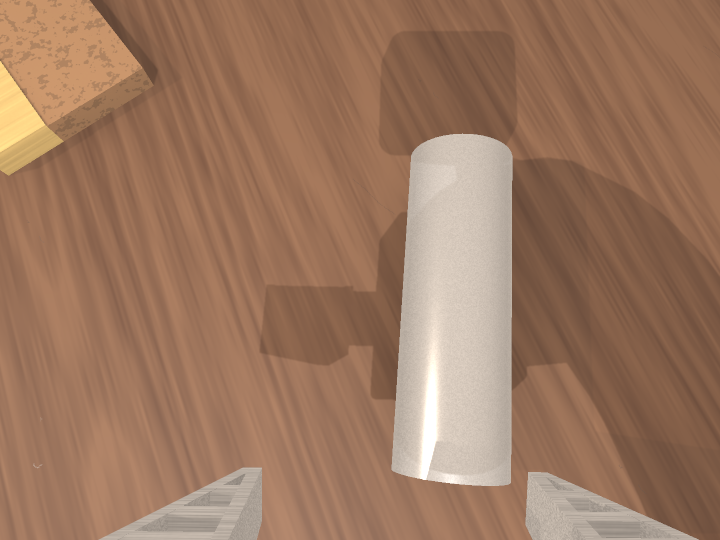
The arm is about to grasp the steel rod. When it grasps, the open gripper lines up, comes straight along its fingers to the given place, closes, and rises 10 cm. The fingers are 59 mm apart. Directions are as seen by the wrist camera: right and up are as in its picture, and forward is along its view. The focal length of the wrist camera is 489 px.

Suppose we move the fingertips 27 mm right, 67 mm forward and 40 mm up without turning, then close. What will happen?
It's held firmly, and lifts cleanly.

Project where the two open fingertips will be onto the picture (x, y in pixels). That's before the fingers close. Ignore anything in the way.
(374, 296) and (538, 299)

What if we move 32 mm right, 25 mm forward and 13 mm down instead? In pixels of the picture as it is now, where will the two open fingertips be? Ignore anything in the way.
(397, 497) and (611, 501)

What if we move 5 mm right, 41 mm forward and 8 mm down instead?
(305, 460) and (498, 463)

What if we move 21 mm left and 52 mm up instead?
(166, 261) and (431, 266)

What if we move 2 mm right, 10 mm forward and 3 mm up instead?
(278, 461) and (519, 465)

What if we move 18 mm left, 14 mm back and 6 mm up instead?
(154, 497) and (458, 501)

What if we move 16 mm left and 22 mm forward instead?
(220, 456) and (440, 459)

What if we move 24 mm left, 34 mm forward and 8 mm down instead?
(203, 468) and (405, 471)

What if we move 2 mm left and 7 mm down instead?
(253, 525) and (518, 529)
